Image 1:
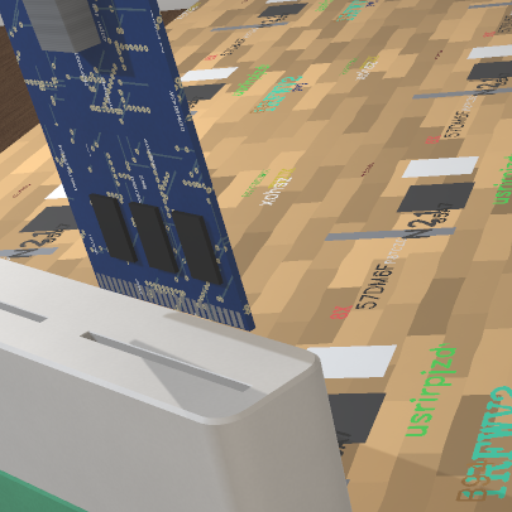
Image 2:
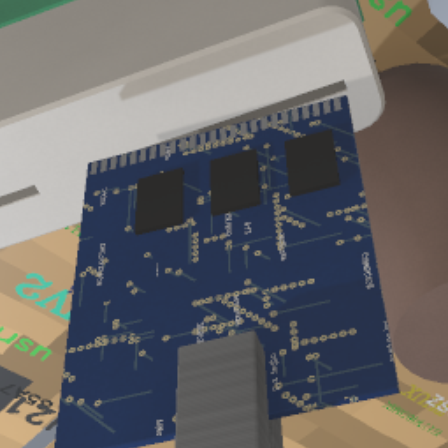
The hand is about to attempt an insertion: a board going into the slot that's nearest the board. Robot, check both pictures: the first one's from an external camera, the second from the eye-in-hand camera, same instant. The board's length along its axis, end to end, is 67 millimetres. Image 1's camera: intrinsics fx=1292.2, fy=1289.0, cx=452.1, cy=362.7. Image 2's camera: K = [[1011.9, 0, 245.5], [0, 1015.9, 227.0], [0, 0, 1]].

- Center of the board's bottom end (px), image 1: (173, 307)
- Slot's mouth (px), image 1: (161, 359)
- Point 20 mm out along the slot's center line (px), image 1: (136, 271)
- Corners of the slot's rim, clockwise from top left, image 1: (80, 335), (88, 331), (251, 385), (242, 391)
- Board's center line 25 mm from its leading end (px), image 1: (135, 194)
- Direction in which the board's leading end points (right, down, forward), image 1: [0.19, 0.86, 0.48]
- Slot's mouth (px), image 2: (221, 127)
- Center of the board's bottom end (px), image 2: (215, 132)
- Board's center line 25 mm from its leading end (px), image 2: (217, 223)
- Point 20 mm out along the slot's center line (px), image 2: (226, 190)
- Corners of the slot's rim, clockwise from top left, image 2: (100, 163), (344, 80), (347, 89), (105, 171)
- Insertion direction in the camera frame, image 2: [-0.07, -0.66, 0.75]
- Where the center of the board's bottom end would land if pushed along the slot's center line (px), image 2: (213, 104)
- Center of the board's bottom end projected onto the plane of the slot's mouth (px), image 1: (184, 347)
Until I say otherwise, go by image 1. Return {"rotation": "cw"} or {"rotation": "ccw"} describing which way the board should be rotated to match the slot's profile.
{"rotation": "ccw"}
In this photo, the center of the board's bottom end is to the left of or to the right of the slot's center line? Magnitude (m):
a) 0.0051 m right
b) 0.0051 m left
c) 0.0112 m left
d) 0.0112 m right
a
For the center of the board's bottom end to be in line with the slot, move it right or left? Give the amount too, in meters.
0.0051 m left
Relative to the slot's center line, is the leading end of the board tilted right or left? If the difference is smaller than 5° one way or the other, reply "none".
none
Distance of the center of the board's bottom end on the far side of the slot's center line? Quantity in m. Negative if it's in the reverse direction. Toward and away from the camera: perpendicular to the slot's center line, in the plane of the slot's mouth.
0.0028
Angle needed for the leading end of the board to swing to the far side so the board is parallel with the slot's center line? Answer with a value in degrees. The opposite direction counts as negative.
1
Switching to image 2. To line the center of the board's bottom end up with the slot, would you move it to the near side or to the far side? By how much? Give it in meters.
0.0057 m to the far side
